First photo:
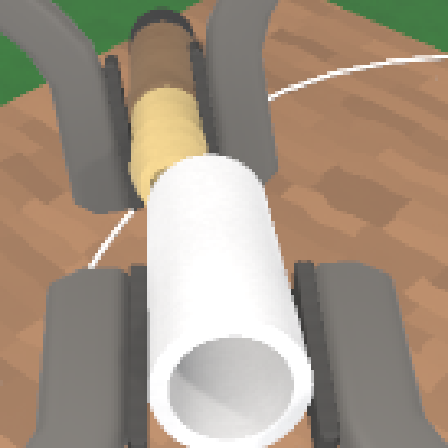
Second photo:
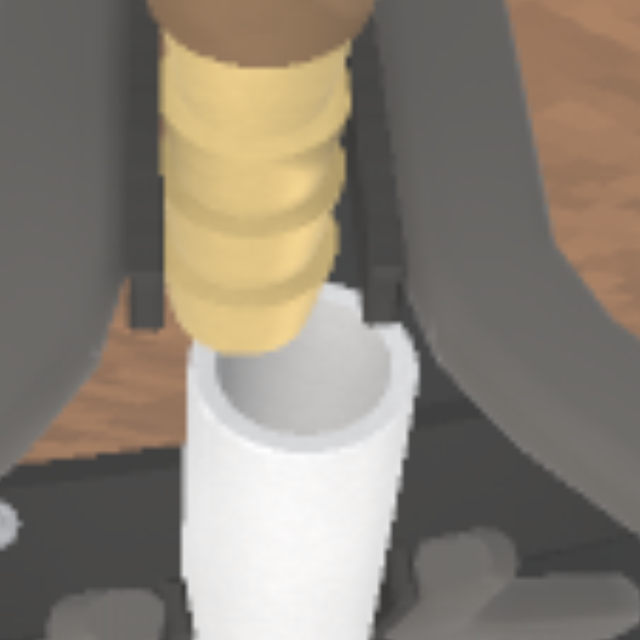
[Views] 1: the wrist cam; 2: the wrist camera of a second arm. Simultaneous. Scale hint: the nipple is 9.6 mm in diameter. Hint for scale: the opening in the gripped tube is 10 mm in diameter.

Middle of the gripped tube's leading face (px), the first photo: (207, 208)
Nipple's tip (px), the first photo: (170, 185)
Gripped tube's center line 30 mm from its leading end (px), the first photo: (224, 342)
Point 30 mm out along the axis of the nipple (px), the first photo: (177, 306)
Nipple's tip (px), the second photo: (242, 300)
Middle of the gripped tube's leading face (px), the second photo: (303, 364)
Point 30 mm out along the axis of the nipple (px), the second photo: (224, 565)
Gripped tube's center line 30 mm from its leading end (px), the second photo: (276, 606)
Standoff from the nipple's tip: 7 mm
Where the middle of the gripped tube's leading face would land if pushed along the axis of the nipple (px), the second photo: (311, 291)
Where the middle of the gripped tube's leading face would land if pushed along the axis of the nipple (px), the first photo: (203, 184)
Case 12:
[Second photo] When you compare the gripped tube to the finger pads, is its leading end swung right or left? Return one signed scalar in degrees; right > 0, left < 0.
0.0
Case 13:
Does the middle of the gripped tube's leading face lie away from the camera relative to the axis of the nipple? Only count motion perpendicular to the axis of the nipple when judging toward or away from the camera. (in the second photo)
Yes
